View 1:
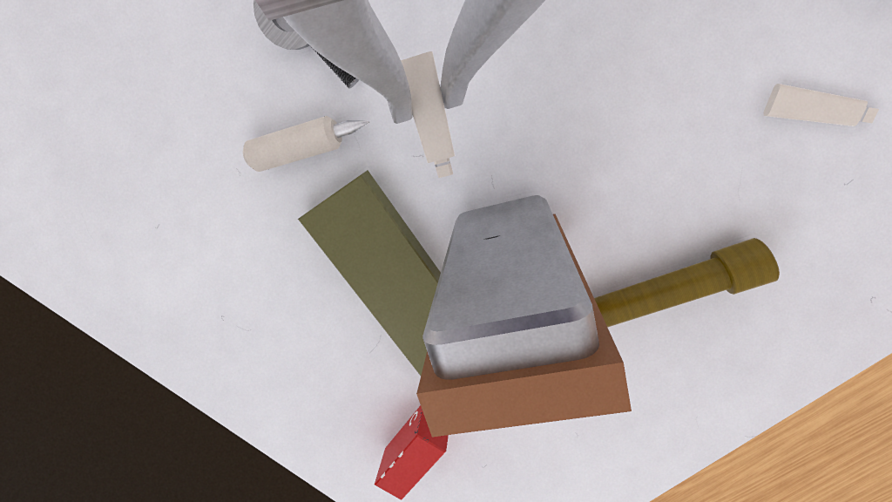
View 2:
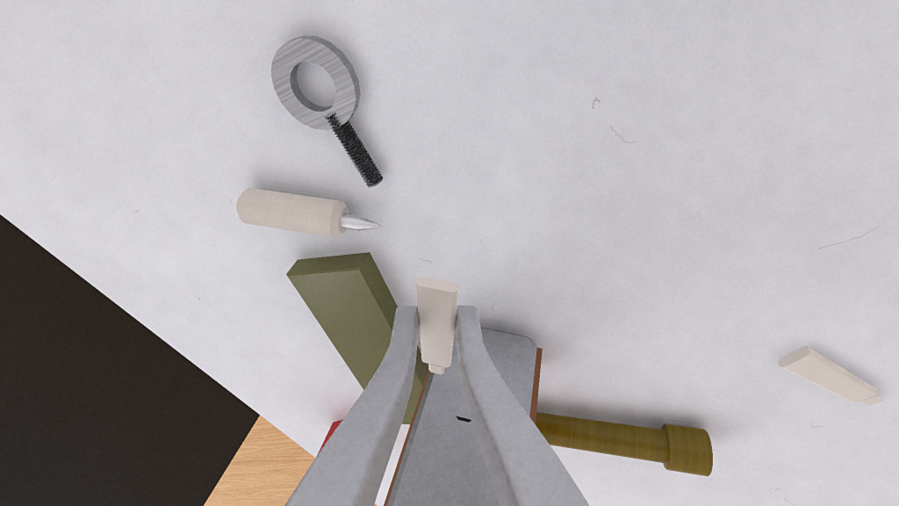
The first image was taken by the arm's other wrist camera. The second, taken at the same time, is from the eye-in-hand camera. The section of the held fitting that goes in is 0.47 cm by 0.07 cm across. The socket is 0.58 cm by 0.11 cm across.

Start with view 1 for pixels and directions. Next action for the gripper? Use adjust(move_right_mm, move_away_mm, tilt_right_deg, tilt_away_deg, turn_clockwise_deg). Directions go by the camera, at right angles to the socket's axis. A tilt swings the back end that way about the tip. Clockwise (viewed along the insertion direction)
adjust(8.9, -1.2, -1, -3, -1)
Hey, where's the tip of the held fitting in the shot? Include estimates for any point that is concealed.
(445, 176)
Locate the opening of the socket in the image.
(492, 237)
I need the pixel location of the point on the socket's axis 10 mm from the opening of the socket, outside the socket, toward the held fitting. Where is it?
(484, 207)
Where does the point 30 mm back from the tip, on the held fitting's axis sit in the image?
(418, 73)
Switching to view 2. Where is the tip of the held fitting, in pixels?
(436, 372)
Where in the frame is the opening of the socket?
(463, 419)
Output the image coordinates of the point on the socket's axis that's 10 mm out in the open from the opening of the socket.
(464, 402)
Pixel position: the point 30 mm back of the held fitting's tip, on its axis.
(437, 297)
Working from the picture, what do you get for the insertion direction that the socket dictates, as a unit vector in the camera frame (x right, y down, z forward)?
[0.00, 0.77, 0.64]
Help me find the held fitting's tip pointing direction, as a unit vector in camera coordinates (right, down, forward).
[-0.02, 0.80, 0.60]
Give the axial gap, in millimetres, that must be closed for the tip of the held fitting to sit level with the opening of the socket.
22 mm
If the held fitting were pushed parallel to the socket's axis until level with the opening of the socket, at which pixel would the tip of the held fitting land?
(436, 412)
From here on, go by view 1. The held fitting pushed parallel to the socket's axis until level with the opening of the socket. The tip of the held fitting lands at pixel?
(464, 243)
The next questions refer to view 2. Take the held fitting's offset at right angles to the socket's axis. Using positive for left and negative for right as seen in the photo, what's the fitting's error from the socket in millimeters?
+9 mm
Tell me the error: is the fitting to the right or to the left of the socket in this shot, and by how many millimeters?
To the left, 9 millimeters
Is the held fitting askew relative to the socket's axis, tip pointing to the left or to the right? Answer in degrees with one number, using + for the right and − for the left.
-1
